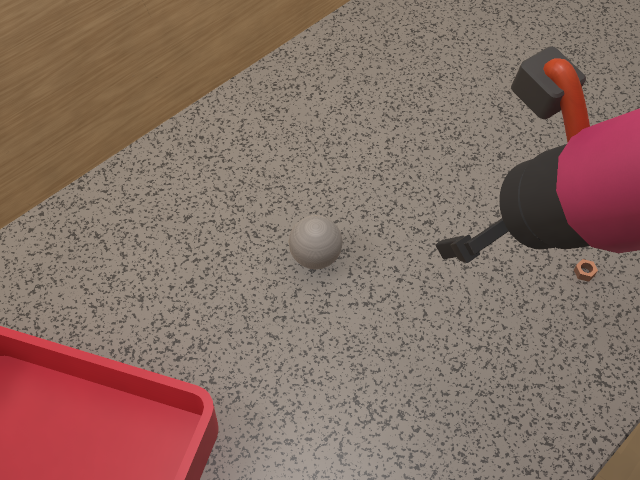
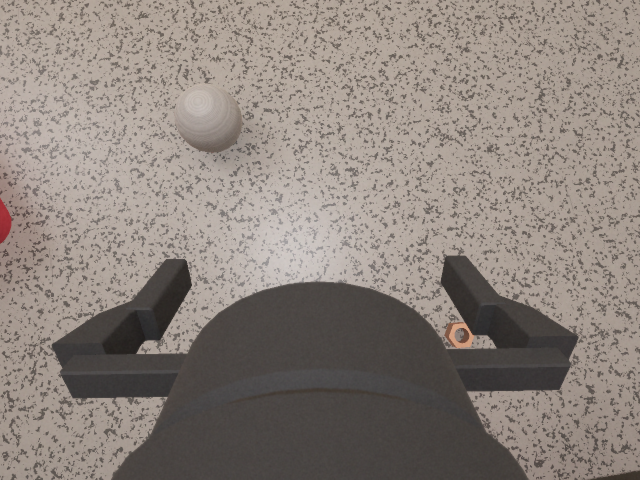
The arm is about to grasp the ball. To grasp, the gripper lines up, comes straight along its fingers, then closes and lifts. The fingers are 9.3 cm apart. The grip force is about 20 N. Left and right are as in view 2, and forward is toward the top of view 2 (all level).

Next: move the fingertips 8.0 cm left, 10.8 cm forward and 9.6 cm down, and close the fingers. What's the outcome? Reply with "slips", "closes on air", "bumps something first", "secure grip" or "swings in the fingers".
secure grip
